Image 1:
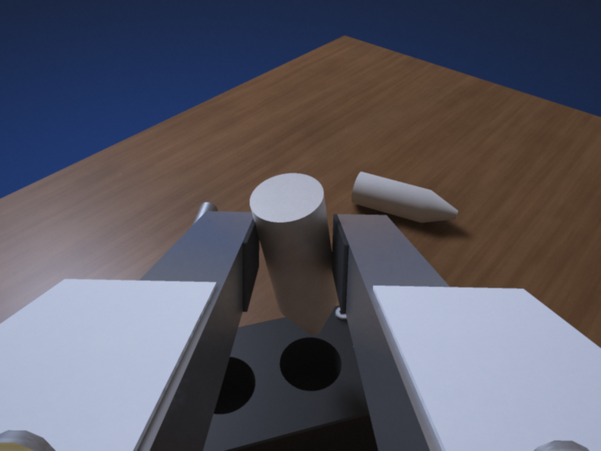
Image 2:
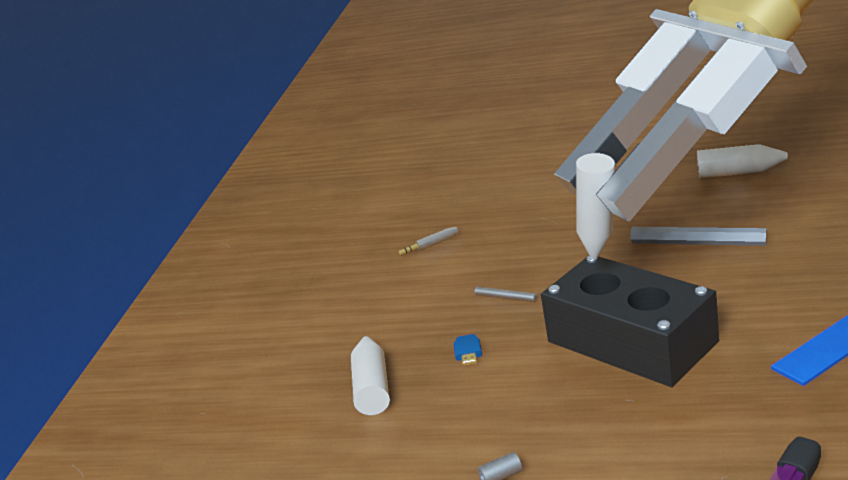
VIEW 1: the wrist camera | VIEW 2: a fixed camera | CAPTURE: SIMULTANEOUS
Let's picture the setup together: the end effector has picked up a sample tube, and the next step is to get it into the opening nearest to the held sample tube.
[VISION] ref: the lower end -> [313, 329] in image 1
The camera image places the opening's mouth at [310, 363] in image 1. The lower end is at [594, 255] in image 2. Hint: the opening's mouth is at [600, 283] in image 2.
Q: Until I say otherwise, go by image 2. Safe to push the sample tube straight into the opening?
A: Not yet. Swing the sample tube's upper end 6° left and 6° farther from the camera, pivoting on its lower end. Shift the sample tube 1.2 mm right. Then slide it straight in.
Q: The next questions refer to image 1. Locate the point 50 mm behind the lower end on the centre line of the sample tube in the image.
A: [291, 219]
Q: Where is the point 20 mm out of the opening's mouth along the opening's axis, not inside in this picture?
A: [311, 328]
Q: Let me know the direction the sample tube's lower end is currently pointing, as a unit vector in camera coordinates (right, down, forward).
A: [0.14, 0.72, 0.68]
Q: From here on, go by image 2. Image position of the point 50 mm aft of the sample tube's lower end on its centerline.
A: [595, 176]
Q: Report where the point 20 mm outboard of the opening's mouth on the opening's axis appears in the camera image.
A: [596, 252]
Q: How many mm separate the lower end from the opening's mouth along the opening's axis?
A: 18.2 mm
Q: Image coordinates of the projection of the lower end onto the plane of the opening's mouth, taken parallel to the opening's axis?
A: [597, 283]
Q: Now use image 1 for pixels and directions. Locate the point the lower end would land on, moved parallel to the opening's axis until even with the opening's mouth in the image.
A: [312, 360]
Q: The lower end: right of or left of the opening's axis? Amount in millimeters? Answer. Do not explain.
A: right, 0.7 mm
